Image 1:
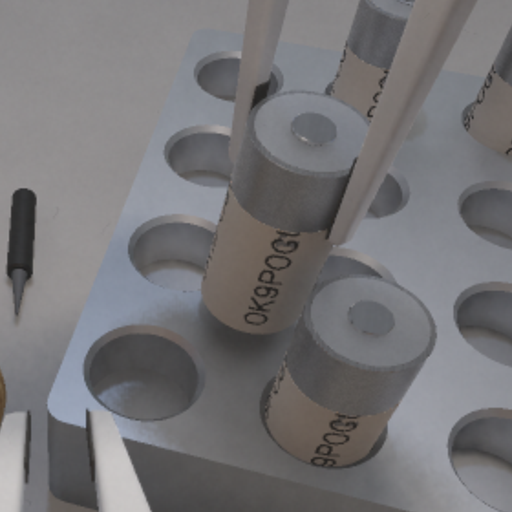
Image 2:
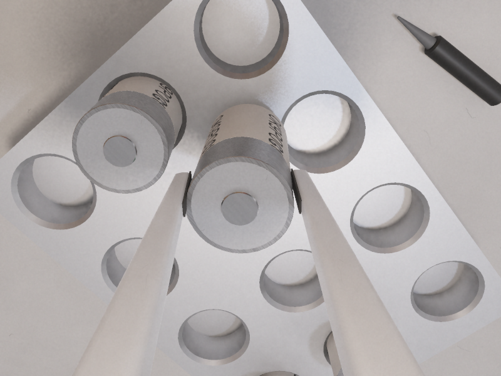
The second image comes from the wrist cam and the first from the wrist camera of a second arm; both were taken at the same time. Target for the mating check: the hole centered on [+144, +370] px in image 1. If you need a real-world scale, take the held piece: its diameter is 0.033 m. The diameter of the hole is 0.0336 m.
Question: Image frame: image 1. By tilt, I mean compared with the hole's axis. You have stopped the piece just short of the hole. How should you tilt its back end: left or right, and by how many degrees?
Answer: Left, 2.7°
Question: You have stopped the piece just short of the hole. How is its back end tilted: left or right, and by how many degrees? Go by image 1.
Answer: Right, 2.7°
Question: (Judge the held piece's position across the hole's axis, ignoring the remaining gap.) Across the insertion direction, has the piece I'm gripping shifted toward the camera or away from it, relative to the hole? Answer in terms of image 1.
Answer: It has shifted away from the camera.
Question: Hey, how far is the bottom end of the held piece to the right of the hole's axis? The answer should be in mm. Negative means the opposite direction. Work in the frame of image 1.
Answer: +27
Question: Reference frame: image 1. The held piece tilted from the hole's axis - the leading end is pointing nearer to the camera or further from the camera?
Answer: further
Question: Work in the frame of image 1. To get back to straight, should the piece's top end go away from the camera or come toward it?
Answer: Away
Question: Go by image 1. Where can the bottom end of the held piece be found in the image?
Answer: (252, 293)
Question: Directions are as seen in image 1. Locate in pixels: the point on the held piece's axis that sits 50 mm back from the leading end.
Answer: (299, 166)
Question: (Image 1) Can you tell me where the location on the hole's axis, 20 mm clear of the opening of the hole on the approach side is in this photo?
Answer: (150, 327)
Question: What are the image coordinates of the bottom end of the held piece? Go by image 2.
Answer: (247, 142)
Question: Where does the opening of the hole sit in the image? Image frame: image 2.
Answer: (241, 31)
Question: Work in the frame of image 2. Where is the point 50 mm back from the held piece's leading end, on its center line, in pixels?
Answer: (241, 192)
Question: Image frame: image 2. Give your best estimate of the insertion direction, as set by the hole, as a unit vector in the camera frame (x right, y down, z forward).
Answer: [-0.03, -0.41, 0.91]
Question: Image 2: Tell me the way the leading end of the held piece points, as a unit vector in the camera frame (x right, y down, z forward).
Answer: [0.03, -0.41, 0.91]
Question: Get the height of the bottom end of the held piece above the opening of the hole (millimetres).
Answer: 7 mm
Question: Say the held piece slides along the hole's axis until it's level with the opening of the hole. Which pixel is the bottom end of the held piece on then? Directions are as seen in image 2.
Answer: (247, 137)
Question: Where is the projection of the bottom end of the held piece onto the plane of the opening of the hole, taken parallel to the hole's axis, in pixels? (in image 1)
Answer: (247, 308)
